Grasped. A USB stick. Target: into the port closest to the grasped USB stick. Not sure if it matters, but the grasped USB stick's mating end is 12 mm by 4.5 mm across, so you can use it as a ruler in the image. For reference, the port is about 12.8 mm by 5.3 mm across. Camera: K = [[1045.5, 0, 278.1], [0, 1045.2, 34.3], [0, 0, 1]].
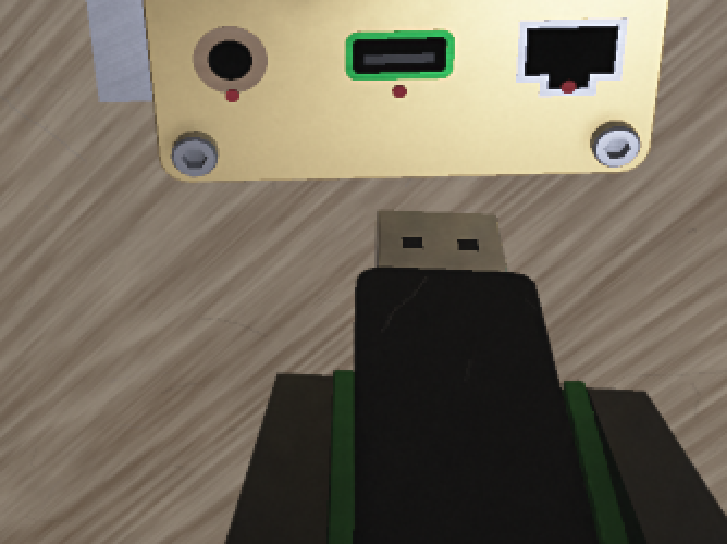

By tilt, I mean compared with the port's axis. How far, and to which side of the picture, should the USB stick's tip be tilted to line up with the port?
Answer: 3° to the left
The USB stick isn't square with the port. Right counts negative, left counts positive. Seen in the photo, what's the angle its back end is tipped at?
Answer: 3°
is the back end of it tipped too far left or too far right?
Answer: left
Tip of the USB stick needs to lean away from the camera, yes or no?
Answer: No
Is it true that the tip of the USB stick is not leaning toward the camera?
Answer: Yes
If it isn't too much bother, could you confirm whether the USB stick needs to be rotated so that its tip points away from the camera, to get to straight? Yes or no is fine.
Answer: No
